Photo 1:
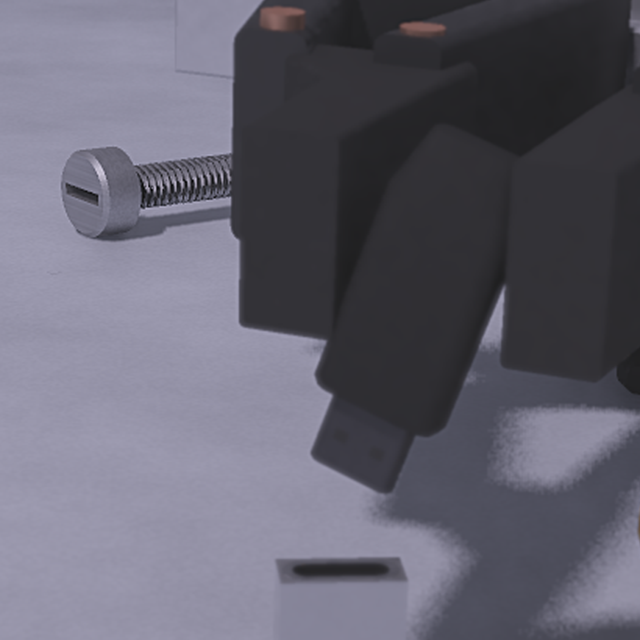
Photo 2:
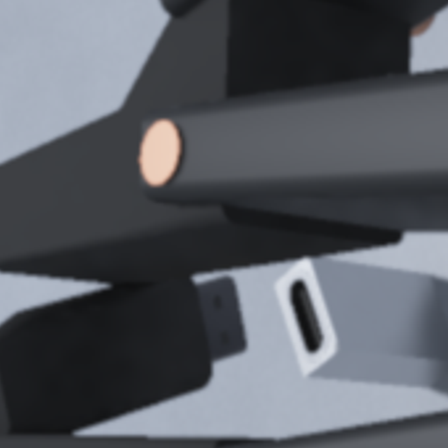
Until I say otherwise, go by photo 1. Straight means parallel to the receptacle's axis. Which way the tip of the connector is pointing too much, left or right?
It points too much to the left.
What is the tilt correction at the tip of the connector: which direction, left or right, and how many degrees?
Right, 18°
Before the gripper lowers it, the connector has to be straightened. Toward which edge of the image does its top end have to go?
Left
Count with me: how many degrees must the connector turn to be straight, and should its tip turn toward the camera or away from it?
2 degrees, toward the camera.
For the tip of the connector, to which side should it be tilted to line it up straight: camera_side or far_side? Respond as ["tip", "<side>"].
["tip", "camera_side"]
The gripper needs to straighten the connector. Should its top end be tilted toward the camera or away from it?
away
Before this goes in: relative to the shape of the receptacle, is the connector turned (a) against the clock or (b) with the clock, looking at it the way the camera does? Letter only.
b
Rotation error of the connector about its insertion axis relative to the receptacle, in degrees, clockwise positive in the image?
+28
